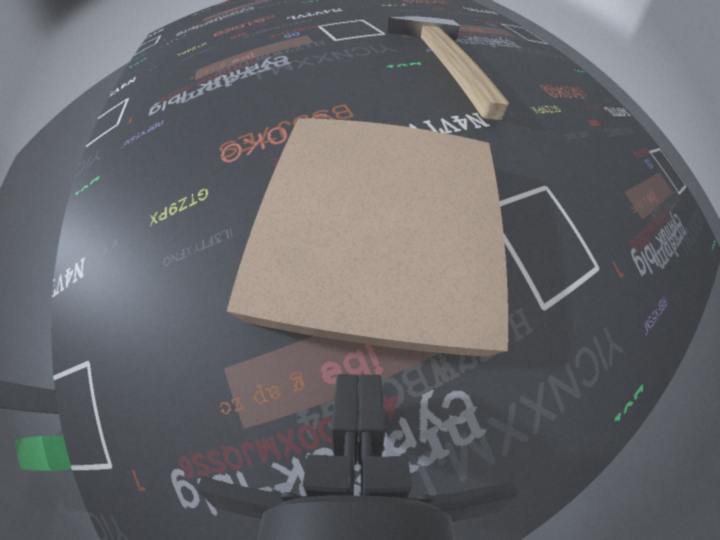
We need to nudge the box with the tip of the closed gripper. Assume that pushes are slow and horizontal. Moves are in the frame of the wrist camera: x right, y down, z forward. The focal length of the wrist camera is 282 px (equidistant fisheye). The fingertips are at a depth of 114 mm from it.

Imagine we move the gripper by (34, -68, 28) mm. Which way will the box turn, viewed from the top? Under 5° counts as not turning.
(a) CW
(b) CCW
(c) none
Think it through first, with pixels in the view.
The push goes from (358, 395) to (425, 242).
In the view, it goes mostly up.
The center of mass is at (382, 218).
The push's line passes right of the center of mass.
Pushing up, right of the center of mass, turns it counterclockwise.
Answer: b
